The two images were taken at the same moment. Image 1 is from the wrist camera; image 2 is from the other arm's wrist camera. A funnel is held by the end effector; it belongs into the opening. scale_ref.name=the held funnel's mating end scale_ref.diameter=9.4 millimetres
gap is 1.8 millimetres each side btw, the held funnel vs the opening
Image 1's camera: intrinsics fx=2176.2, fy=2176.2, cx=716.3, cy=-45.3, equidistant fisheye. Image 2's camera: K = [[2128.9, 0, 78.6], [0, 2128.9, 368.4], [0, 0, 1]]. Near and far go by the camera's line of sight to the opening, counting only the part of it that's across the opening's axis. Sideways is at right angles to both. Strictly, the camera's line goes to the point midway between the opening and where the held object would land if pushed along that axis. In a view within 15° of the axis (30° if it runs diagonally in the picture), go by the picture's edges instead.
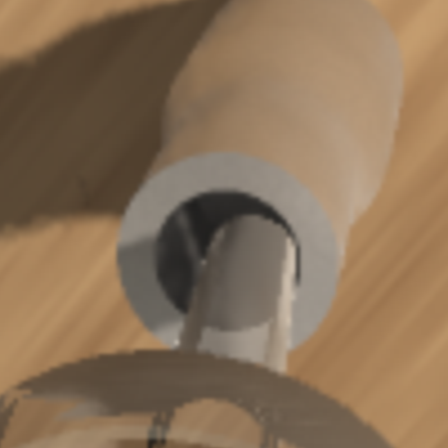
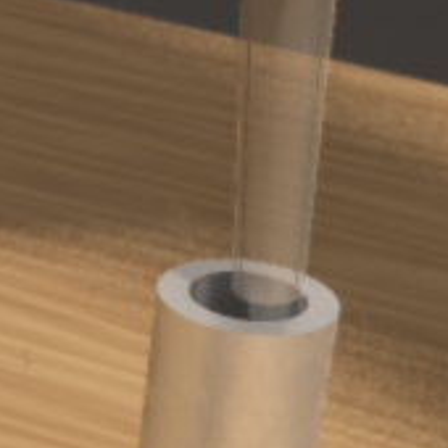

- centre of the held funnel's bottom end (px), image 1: [252, 256]
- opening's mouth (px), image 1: [227, 261]
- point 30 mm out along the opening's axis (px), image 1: [179, 385]
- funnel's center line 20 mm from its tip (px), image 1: [232, 353]
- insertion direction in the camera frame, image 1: [-0.09, -0.17, 0.98]
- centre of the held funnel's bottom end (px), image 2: [267, 289]
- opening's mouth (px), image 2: [248, 296]
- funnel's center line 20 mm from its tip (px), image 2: [280, 113]
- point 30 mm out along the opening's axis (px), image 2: [285, 27]
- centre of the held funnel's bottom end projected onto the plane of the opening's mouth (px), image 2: [265, 305]
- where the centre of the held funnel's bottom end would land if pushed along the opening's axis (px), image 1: [255, 249]
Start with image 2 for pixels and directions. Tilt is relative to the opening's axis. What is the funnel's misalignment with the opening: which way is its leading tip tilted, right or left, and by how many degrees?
Right, 4 degrees
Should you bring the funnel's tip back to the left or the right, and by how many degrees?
The left, 4°
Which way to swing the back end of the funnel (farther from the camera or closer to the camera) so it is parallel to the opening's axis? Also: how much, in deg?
3° farther
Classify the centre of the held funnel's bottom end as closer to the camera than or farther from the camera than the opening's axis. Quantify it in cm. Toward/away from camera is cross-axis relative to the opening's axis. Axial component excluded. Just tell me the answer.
0.19 cm closer
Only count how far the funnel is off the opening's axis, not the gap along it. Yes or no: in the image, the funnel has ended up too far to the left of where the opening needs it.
No
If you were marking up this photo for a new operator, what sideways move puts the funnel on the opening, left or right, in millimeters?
Left, 2.0 mm
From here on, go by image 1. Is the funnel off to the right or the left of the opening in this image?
The right
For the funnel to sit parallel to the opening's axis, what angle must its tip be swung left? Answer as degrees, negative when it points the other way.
-3
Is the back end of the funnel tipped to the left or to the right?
right
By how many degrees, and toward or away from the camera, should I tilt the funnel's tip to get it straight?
4 degrees, away from the camera.
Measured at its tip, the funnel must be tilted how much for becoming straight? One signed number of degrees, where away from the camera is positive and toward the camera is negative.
+4°
